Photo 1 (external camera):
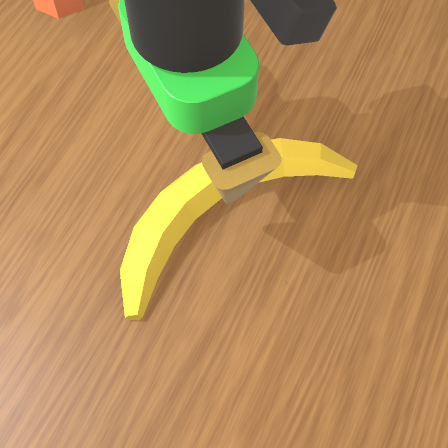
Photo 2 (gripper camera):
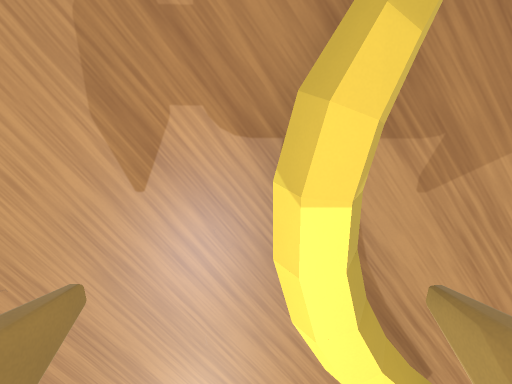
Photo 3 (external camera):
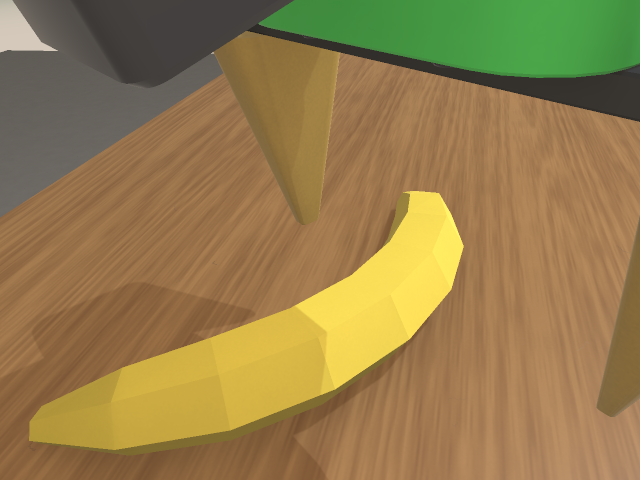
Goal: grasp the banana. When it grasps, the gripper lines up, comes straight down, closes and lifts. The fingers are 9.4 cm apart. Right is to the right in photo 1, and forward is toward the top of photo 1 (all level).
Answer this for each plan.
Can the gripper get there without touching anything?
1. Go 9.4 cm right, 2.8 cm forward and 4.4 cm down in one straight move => No.
